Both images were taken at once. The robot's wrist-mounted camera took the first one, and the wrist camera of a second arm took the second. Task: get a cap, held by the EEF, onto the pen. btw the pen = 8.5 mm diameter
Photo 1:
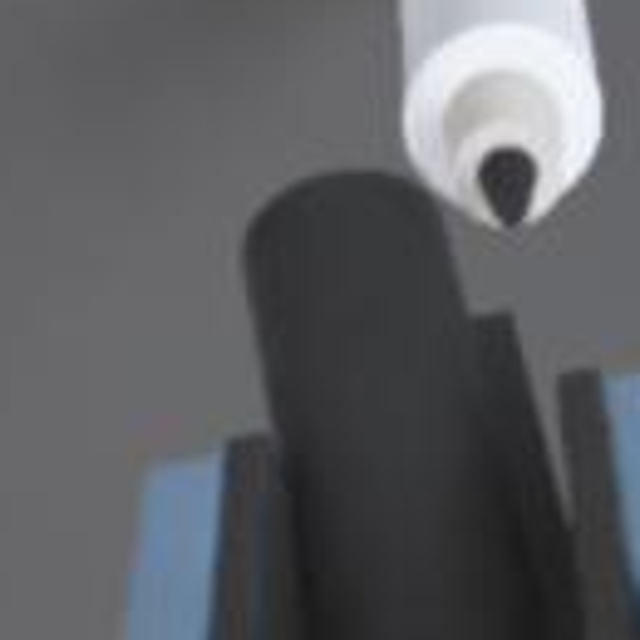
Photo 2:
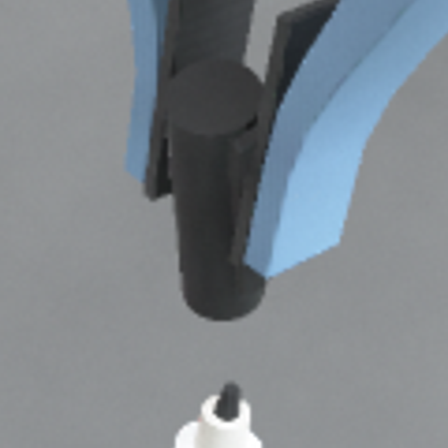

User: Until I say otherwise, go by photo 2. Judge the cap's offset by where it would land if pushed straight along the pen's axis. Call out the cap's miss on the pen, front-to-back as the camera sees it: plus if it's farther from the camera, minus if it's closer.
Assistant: +10.4 mm
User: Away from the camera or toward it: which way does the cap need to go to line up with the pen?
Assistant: toward
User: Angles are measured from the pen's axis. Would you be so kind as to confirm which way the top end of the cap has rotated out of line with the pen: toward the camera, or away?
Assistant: Toward
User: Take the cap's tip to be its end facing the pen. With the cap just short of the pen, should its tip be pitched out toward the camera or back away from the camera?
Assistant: Out toward the camera
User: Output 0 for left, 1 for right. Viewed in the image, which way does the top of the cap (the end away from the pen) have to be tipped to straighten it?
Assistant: 1
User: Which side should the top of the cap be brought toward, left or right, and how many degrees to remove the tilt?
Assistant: Right, 7°
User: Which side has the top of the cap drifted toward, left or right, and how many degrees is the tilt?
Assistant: Left, 7°
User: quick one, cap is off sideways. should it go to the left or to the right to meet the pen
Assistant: to the right
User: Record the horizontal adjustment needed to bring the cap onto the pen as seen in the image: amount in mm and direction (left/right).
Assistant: 4.3 mm right
